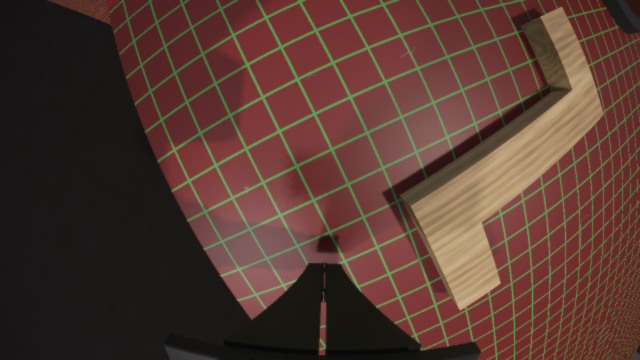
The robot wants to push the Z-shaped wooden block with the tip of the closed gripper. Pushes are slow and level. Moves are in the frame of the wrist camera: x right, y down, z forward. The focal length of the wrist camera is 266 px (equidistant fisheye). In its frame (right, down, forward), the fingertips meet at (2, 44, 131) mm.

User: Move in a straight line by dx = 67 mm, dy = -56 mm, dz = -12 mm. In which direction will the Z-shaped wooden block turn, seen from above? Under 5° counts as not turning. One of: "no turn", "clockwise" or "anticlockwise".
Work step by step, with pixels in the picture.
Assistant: The push goes from (324, 266) to (459, 156).
In the picture, it goes mostly right.
The center of mass is at (525, 148).
The push's line passes above the center of mass.
Pushing right, above the center of mass, turns it clockwise.
Answer: clockwise

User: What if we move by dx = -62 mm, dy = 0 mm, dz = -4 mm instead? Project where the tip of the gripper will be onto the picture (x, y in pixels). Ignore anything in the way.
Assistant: (207, 263)

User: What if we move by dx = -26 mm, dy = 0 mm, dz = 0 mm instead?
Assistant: (273, 265)

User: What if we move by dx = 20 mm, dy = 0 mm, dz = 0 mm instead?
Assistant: (363, 266)

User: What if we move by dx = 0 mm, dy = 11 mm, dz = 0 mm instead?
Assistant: (324, 286)
